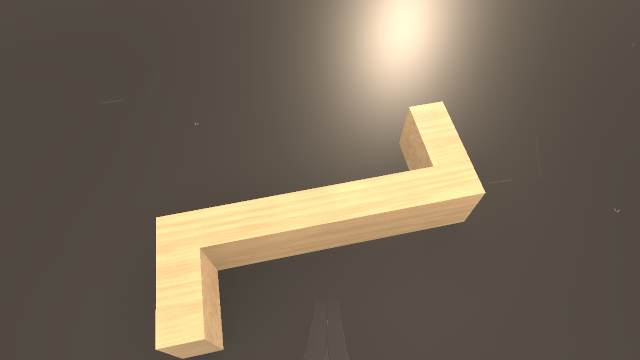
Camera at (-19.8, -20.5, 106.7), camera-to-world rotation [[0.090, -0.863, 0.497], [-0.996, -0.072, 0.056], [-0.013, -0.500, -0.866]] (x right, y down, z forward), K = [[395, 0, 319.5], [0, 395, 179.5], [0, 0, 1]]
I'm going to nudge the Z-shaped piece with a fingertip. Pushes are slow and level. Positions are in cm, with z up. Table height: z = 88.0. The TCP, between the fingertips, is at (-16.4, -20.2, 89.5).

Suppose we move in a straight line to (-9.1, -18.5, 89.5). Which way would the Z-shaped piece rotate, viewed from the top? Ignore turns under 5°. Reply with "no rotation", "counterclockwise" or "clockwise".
clockwise
